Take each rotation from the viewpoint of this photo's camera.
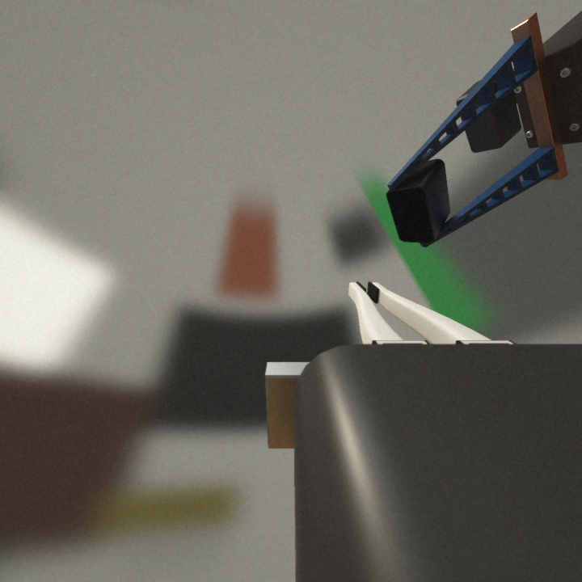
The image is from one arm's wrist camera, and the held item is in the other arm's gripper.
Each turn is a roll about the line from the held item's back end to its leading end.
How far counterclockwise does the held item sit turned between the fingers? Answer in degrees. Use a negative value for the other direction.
-14
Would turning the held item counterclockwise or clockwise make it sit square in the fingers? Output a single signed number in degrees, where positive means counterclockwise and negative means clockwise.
14
